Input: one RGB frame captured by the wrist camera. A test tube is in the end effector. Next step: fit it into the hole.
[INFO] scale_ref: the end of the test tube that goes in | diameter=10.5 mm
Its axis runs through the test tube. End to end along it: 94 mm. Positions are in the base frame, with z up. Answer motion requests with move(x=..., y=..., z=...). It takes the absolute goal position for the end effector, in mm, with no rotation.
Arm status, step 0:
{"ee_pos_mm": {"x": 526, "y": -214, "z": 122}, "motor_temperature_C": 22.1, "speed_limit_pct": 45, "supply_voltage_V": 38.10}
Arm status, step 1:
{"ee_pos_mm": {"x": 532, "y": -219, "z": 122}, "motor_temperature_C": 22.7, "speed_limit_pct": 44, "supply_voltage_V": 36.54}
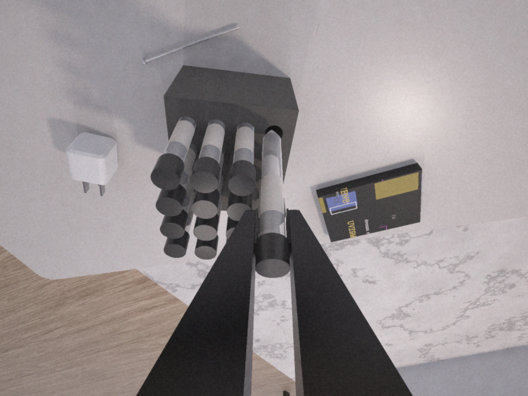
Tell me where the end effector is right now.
{"x": 532, "y": -219, "z": 122}
